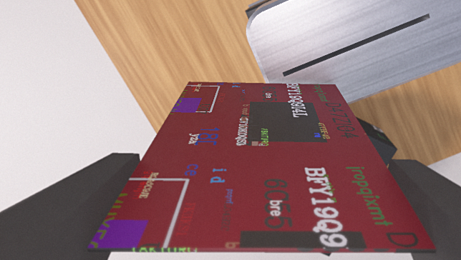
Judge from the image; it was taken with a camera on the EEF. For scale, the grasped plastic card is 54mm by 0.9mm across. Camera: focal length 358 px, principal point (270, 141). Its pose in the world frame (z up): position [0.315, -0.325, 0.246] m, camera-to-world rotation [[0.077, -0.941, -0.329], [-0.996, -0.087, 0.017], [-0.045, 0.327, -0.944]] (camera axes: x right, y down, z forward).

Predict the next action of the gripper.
Swing the grasped plastic card's back end 2 degrees to the left and 3 degrees toward the top of the picture, pivoting on its tip. Twist it 24 degrees anticlockwise, as seen from its back end. Shift the grasped plastic card 33.0 mm to the right and 13.3 mm toward the top of the picture. Then push it straight in.

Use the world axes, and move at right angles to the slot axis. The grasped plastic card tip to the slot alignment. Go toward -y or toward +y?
-y

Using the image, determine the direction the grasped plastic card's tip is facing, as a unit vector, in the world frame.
[0.12, 0.08, -0.99]

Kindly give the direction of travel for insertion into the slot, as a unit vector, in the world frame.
[0.07, 0.04, -1.00]

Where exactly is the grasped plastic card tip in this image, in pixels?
(262, 84)

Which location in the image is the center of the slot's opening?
(353, 46)

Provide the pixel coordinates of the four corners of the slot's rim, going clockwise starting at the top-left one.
(283, 71), (427, 13), (428, 18), (285, 76)

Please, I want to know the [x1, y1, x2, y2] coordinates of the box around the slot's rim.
[283, 13, 428, 76]

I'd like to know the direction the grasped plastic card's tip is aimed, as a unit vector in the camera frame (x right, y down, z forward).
[-0.03, -0.44, 0.90]

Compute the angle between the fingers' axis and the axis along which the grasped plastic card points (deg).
1

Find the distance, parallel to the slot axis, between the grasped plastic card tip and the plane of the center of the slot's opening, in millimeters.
Unclear from nearly end-on: probably 0 to 12 mm. A side view would settle it.

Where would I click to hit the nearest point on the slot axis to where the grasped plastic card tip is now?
(355, 47)

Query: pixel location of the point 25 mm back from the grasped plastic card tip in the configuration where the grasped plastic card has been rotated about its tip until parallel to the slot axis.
(259, 104)

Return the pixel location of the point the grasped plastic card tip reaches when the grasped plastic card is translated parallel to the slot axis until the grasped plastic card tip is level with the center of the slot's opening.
(262, 82)
